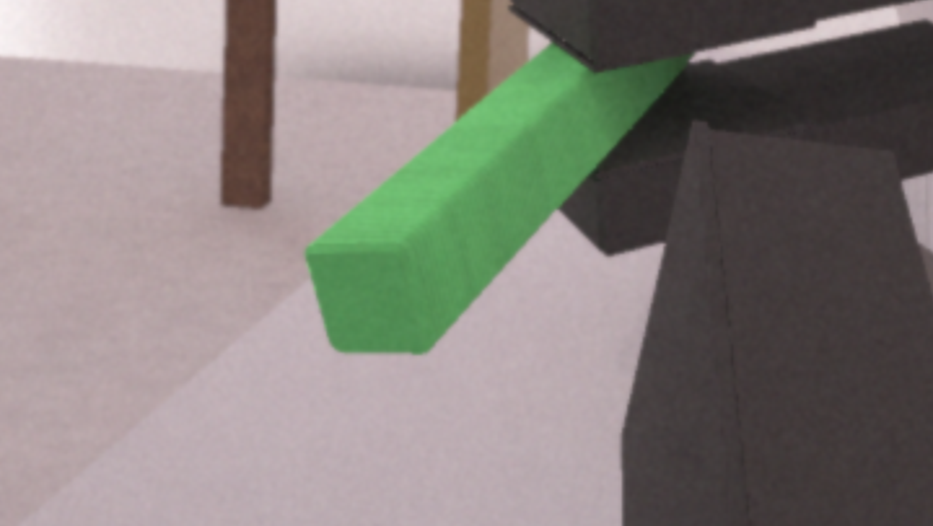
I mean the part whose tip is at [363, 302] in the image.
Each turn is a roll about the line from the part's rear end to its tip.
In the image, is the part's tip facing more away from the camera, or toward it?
Toward

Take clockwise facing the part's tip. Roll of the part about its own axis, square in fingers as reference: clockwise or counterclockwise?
Counterclockwise

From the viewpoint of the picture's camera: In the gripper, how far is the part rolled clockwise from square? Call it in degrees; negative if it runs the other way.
-10
